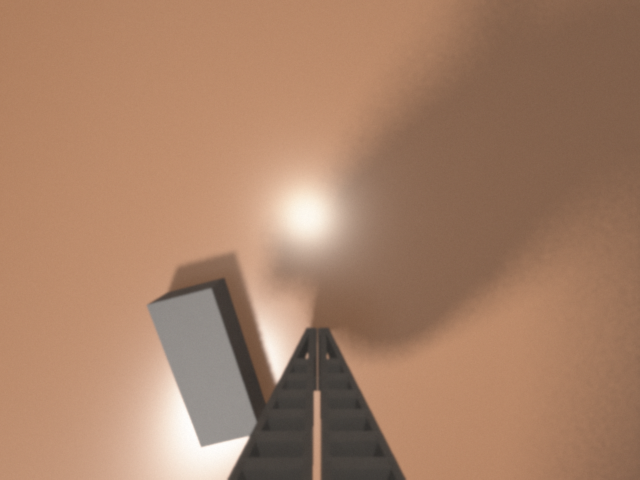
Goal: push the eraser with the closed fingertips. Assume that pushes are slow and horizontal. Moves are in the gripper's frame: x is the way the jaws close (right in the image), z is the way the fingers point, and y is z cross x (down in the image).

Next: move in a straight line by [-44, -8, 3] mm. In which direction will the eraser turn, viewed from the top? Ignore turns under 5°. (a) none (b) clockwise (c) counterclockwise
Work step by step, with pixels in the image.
The push goes from [317, 334] to [200, 311].
In the image, it goes mostly left.
The center of mass is at [212, 361].
The push's line passes above the center of mass.
Pushing left, above the center of mass, turns it counterclockwise.
Answer: c

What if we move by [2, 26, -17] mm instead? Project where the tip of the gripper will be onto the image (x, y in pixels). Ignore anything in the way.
[322, 418]

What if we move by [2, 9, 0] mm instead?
[321, 348]

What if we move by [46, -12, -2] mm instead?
[445, 315]

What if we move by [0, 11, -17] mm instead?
[317, 396]
